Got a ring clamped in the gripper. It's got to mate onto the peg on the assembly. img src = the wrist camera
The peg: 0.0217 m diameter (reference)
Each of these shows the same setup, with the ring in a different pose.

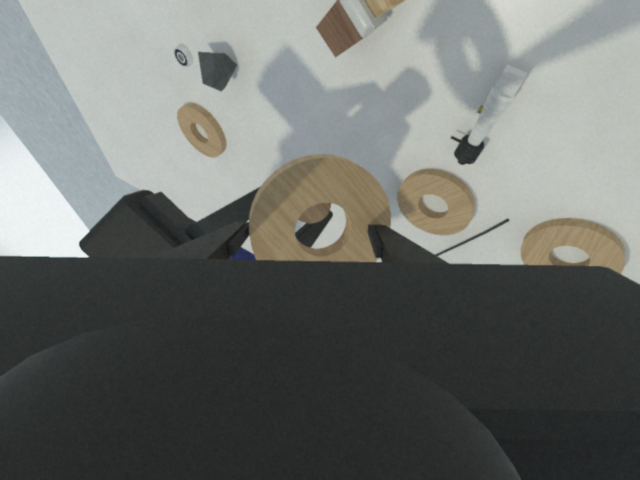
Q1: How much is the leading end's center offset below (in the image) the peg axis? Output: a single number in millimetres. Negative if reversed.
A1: 2.1

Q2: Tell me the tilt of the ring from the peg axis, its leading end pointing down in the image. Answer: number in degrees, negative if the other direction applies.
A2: -5.6

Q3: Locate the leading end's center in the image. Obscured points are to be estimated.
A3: [319, 223]

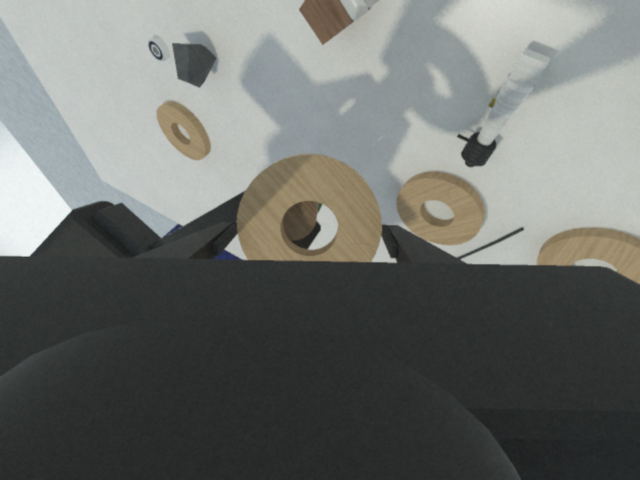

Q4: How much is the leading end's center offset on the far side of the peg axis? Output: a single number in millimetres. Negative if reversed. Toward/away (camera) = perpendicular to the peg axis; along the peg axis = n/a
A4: 0.4

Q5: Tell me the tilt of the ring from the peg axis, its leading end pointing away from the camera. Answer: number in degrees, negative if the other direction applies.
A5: 0.0

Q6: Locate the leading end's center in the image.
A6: [310, 223]

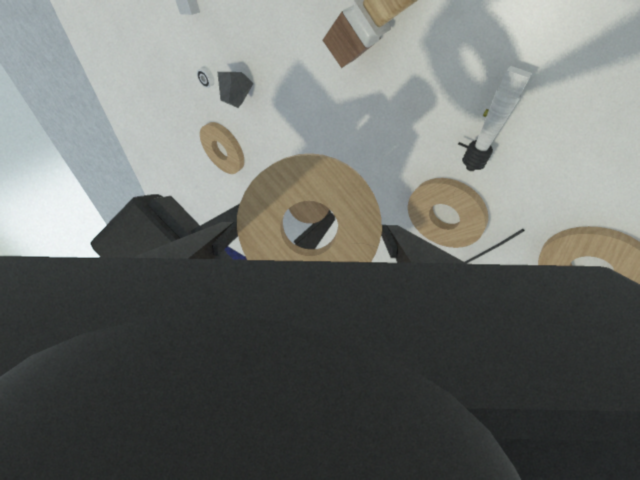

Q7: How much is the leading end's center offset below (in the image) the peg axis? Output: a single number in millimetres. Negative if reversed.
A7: 4.9

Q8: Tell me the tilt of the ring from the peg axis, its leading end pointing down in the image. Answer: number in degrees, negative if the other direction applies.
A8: -4.9

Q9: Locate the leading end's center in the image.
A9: [310, 223]

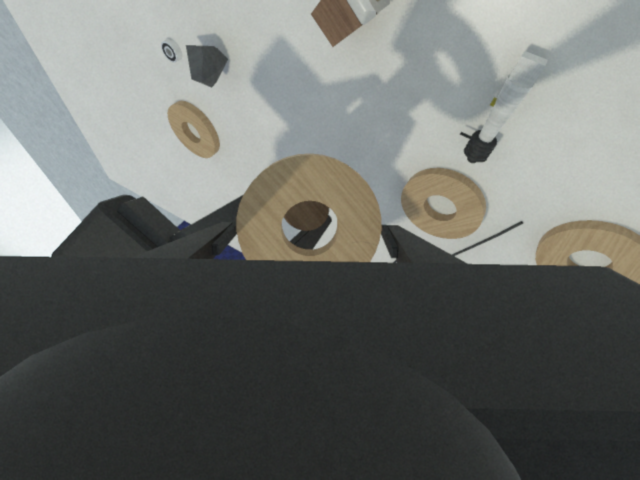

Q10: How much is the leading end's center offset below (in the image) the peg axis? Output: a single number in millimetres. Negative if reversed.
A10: 4.1

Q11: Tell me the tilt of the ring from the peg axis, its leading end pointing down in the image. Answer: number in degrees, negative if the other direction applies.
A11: 0.2

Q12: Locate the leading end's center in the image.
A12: [309, 223]

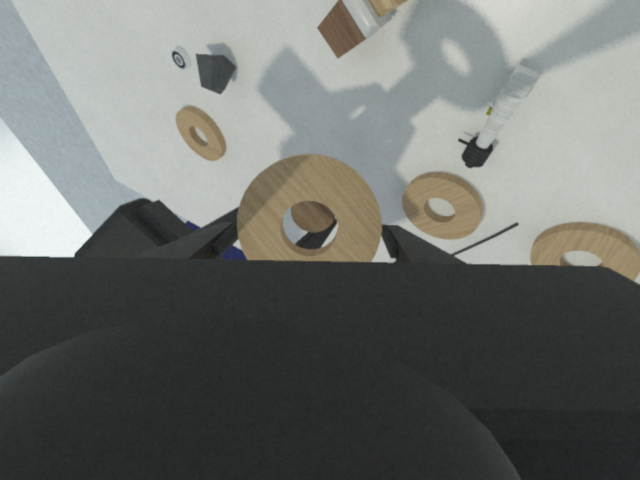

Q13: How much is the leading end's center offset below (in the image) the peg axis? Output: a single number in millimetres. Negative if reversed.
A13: 0.0

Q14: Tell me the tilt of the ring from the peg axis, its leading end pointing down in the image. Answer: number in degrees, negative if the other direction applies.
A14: 0.0

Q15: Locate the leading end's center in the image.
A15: [310, 223]

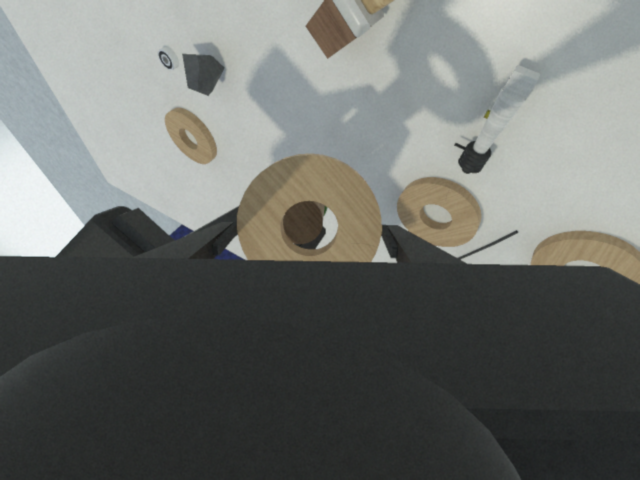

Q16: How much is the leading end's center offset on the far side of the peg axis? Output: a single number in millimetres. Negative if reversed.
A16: -3.4

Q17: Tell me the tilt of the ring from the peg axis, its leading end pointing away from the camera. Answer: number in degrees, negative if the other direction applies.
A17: 0.0

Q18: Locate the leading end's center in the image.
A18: [310, 223]

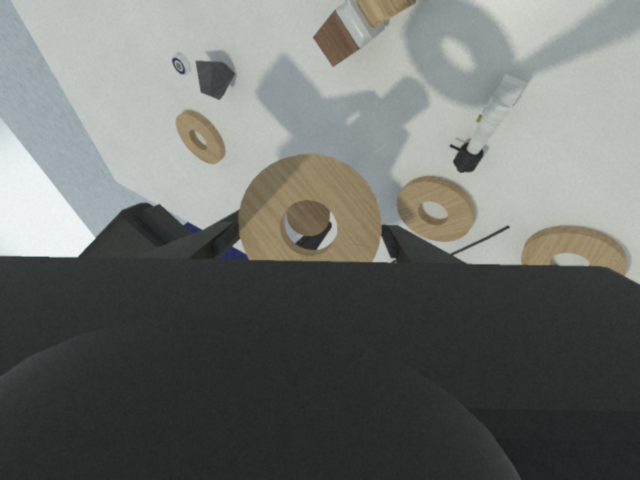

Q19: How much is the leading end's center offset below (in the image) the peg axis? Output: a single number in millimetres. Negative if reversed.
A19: -3.7

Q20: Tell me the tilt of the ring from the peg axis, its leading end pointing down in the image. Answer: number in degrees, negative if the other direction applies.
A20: 1.9

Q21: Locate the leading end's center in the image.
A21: [311, 223]

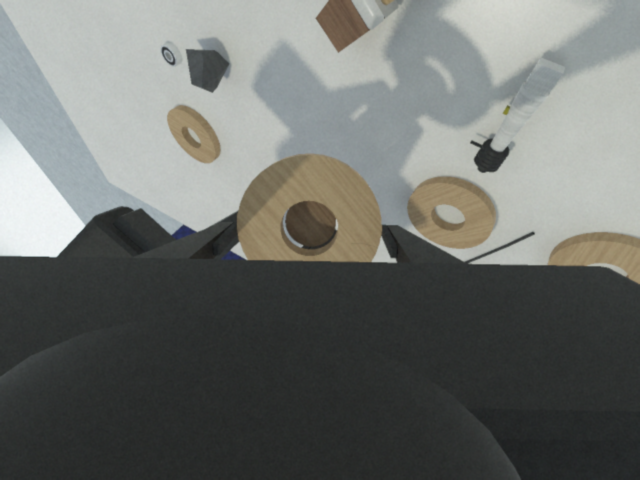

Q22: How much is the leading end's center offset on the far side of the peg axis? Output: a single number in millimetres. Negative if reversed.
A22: -0.1

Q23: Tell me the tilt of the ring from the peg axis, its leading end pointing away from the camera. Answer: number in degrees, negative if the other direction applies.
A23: 0.0

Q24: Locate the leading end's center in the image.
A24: [310, 223]
